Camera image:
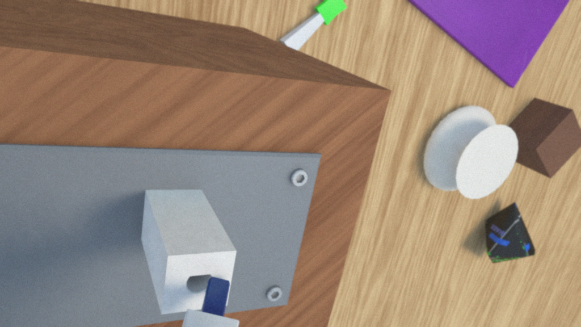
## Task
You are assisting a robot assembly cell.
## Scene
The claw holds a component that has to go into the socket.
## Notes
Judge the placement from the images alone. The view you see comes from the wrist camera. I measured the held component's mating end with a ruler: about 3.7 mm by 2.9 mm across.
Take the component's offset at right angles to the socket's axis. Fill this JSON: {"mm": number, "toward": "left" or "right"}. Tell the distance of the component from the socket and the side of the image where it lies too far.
{"mm": 2.9, "toward": "right"}

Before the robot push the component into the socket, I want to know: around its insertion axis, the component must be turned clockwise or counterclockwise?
Counterclockwise

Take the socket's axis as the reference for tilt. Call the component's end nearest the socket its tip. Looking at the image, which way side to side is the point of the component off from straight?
Right

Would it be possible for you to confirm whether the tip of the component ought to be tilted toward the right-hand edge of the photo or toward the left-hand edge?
It ought to be tilted toward the left-hand edge.

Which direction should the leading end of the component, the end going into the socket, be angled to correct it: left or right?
left

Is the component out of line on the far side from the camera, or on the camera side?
On the far side from the camera, 1.3 mm.
